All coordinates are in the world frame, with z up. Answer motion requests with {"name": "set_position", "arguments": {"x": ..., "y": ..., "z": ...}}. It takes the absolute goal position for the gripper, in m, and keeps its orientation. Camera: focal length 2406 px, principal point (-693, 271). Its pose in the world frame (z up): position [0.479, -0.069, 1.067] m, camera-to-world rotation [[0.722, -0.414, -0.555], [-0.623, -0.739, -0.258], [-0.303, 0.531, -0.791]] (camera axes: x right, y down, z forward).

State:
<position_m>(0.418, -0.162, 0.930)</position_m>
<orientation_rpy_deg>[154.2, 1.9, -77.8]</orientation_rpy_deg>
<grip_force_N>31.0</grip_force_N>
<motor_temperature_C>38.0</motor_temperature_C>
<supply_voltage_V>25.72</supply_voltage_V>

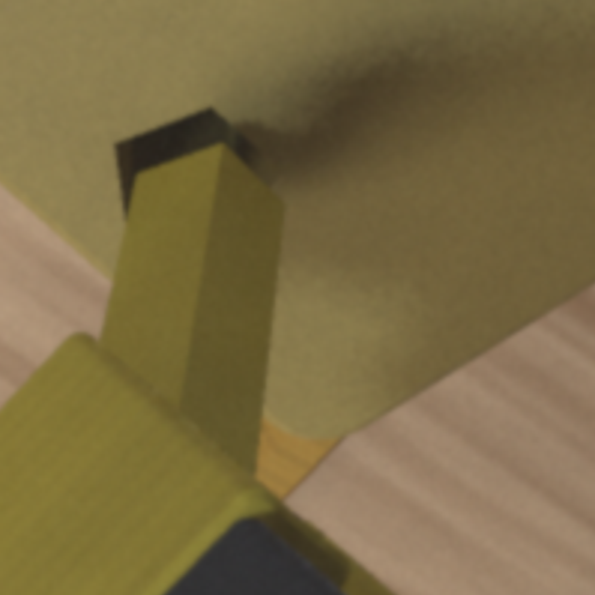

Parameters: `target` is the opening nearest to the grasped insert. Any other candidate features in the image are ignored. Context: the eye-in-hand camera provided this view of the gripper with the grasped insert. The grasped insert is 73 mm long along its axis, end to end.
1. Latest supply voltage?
25.72 V
